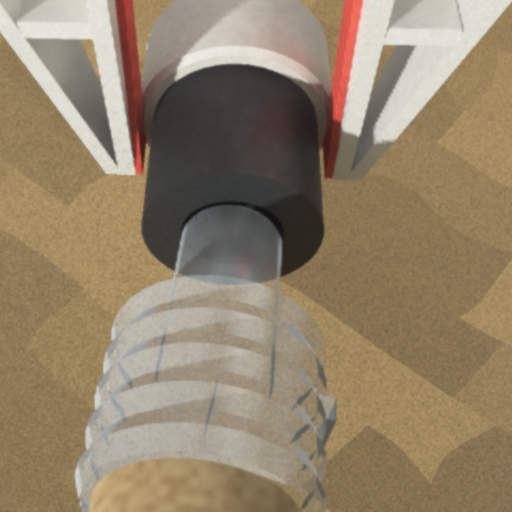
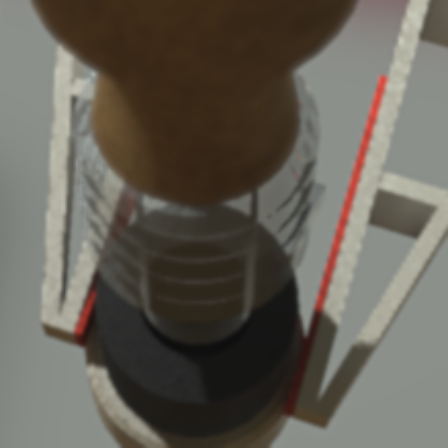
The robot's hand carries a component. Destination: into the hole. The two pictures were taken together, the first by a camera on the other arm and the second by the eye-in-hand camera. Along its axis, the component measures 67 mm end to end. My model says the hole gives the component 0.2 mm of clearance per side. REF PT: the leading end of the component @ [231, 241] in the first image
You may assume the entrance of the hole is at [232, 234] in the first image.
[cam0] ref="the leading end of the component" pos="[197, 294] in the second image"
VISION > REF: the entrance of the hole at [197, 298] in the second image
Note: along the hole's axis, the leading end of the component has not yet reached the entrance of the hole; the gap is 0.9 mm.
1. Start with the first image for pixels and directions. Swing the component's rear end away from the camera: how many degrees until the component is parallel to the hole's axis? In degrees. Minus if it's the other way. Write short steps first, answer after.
Tip at [231, 241]
20 mm back along its center line: [206, 438]
If it were straight, that would be at [226, 463]
The difference has a component of 19.2 px towards the camera
At about 5.62 px/mm, that's 19.2 / 5.62 = 3.4 mm
Its rear end leans asin(3.4 / 20) = 10° that way, so its tip points away from the camera
Answer: 10
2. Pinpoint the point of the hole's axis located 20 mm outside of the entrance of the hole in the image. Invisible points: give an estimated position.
[227, 452]
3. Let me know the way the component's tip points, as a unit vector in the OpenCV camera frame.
[0.11, -0.67, 0.74]
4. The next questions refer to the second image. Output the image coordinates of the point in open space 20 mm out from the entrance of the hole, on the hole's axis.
[200, 216]
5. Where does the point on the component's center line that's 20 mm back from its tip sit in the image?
[196, 160]
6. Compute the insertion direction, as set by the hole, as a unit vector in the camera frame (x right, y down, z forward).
[0.01, 0.50, 0.87]
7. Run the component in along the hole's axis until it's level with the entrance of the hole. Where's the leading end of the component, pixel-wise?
[197, 297]
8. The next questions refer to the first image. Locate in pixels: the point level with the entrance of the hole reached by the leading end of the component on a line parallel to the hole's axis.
[232, 233]
